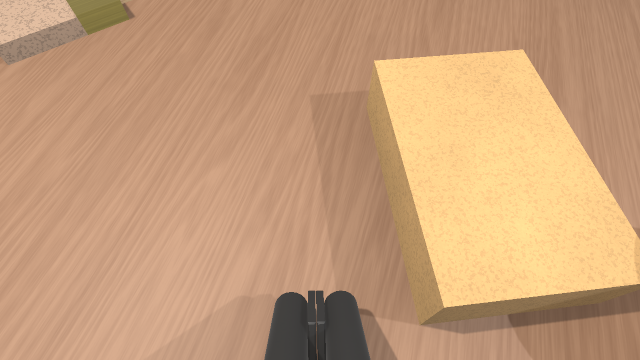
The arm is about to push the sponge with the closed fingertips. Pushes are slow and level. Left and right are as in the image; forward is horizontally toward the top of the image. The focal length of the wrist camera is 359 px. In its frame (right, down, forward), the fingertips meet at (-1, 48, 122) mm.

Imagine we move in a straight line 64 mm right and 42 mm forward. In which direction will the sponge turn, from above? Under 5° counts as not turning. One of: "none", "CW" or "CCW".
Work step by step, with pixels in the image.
The push goes from (316, 320) to (475, 210).
In the image, it goes mostly right.
The center of mass is at (477, 171). Projected to the push's height, it's at (474, 175).
The push's line passes below the center of mass.
Pushing right, below the center of mass, turns it counterclockwise.
Answer: CCW
